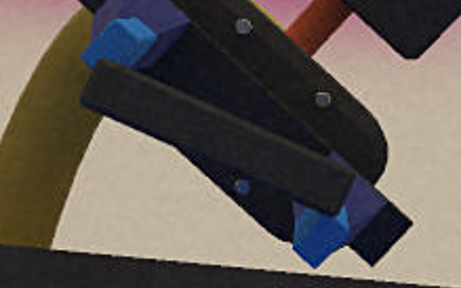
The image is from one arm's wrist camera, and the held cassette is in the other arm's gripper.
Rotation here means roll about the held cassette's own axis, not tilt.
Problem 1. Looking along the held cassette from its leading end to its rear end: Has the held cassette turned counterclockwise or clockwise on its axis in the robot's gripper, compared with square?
counterclockwise

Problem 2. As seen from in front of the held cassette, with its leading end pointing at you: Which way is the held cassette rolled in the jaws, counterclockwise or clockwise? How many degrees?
counterclockwise, 18 degrees

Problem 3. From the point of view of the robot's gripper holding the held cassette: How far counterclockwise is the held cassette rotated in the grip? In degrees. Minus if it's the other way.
-18
